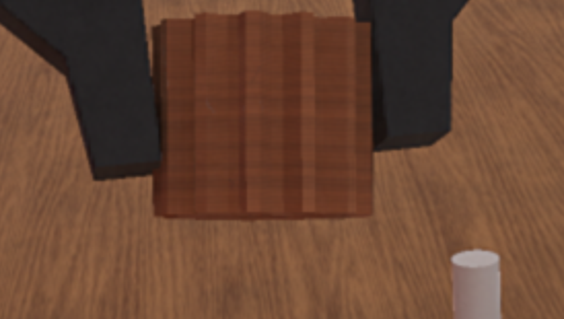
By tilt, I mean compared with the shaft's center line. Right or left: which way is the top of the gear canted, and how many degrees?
Right, 3 degrees
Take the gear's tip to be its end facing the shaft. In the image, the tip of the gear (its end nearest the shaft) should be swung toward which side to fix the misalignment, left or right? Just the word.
right
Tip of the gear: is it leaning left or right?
Left.
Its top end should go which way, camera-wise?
Toward the camera.
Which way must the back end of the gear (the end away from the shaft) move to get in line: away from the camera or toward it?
Toward it
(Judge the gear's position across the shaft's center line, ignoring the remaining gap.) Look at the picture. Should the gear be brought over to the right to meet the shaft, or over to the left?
right
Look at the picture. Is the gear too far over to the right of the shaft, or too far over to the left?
left
